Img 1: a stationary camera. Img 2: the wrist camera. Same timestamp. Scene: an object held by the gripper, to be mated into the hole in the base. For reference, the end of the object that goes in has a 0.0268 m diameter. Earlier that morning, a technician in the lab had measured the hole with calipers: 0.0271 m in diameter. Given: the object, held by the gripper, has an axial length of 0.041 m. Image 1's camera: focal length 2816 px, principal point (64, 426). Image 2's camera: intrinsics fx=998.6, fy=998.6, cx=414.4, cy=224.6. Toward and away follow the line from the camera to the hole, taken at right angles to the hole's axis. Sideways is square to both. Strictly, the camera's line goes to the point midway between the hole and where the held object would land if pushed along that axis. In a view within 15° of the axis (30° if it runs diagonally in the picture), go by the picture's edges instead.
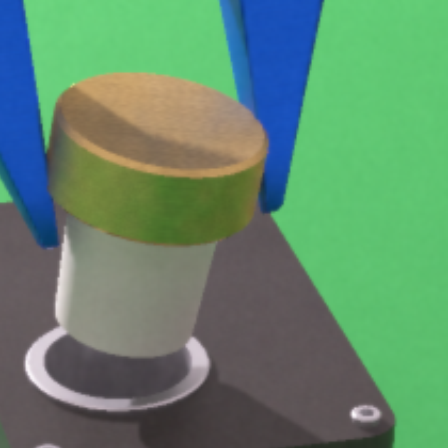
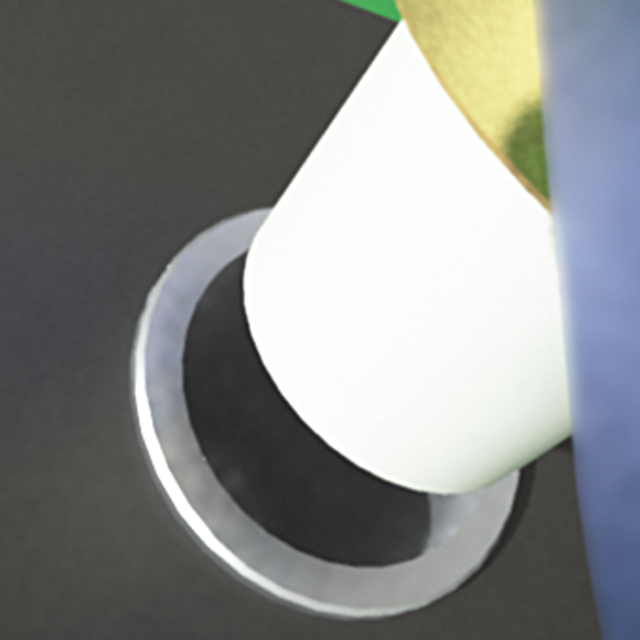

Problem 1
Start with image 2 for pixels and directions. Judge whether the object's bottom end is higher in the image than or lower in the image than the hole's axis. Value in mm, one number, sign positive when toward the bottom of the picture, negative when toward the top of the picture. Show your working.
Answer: Tip at (402, 331), hole at (349, 388)
Gap along the axis ≈ 8.2 mm
Pushed straight in, it lands at (348, 375)
Its miss has a component of 11.3 px toward the top of the picture
Scale that way ≈ 12.92 px/mm
Offset = 11.3 / 12.92 = 0.9 mm
Answer: -0.9
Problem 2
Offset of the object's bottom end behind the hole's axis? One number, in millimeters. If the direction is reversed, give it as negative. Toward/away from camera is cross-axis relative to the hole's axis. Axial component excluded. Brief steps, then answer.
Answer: Image 2: tip at (402, 331), hole at (349, 388)
Image 1: tip at (123, 320), hole at (117, 360)
Let g be the gap along the axis, d the offset away from image 2's camera, and s the offset downward in image 2
s ≈ -0.9 mm
In image 2 it looks 5.5 mm out along the axis: 0.6 g + 0.8 d + 0.01 s = 5.5
In image 1 it looks 7.3 mm out along the axis: 0.86 g - 0.28 d - 0.42 s = 7.3
Solving: g = 8.3 mm, d = 0.7 mm
Answer: 0.7
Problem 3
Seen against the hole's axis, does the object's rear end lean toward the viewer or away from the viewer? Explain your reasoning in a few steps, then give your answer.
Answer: Tip at (402, 331)
10 mm back along its center line: (483, 250)
If it were straight, that would be at (480, 267)
The difference has a component of 14.4 px away from the viewer
At about 10.34 px/mm, that's 14.4 / 10.34 = 1.4 mm
Its rear end leans asin(1.4 / 10) = 8° that way, so its tip points toward the viewer
Answer: away
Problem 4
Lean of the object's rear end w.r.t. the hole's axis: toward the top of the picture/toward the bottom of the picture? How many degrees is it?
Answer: up, 4 degrees
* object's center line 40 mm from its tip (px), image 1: (162, 122)
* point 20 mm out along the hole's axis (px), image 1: (118, 263)
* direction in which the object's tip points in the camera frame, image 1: [-0.15, 0.83, 0.54]
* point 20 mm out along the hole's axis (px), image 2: (499, 270)
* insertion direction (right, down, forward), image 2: [-0.52, 0.49, 0.70]
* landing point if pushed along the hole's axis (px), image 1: (123, 359)
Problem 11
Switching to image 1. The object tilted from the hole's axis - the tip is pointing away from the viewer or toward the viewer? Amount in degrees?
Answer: away, 1 degree
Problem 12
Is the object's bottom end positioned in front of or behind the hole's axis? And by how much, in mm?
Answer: behind, 0.4 mm
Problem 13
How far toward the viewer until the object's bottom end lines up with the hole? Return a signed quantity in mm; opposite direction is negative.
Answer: 0.4
